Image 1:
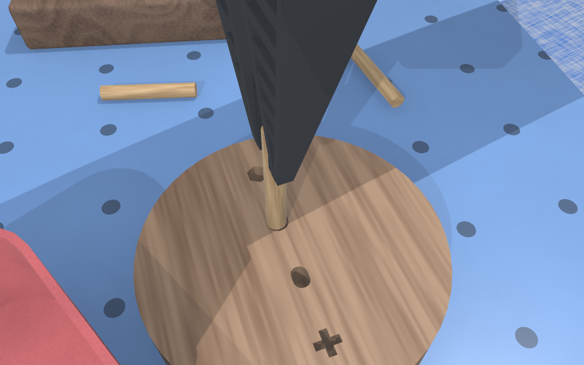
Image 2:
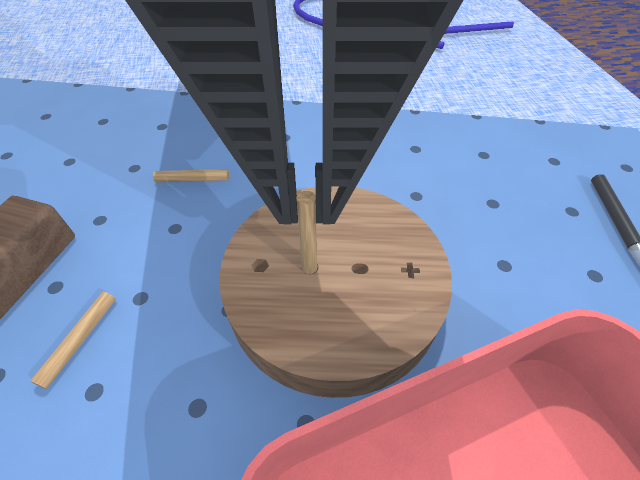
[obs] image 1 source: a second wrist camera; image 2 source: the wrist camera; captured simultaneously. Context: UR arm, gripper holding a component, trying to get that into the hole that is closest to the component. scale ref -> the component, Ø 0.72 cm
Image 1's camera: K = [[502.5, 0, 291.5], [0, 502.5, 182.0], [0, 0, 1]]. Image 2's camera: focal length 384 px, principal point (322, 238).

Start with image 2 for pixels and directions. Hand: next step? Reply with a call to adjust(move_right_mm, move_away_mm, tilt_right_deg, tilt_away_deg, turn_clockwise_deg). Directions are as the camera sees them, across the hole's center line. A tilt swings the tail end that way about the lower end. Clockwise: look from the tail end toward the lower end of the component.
adjust(0.2, 0.3, 0, 0, 0)

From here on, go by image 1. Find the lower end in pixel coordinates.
(276, 221)

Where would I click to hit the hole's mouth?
(277, 221)

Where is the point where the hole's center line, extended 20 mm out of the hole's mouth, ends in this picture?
(276, 186)

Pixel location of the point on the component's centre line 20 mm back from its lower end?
(275, 186)

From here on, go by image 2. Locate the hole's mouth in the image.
(309, 267)

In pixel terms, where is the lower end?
(309, 267)

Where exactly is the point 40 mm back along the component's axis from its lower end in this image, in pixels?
(306, 208)

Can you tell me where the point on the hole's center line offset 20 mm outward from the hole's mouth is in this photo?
(308, 240)

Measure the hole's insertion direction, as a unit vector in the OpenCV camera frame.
[0.00, 0.62, 0.78]

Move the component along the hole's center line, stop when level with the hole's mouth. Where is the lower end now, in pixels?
(309, 267)

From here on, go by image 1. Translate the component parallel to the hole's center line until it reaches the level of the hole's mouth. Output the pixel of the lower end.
(276, 221)
